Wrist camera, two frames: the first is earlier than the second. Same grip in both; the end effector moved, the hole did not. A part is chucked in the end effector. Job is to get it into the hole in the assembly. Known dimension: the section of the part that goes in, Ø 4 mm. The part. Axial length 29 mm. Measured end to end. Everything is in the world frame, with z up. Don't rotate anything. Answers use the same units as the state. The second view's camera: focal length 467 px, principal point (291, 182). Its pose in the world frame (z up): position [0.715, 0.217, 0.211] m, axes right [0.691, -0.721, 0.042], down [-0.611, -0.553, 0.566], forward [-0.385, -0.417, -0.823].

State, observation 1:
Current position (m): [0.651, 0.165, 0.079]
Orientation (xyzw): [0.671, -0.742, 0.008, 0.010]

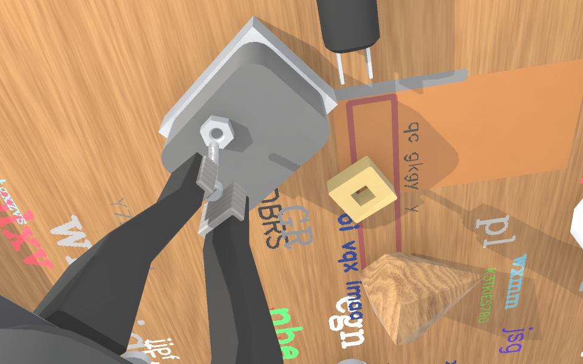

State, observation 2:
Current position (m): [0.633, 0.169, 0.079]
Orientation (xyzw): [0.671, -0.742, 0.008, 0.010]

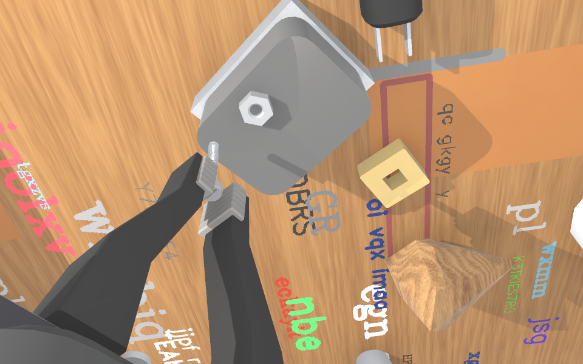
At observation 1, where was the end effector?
[0.651, 0.165, 0.079]

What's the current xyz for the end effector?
[0.633, 0.169, 0.079]
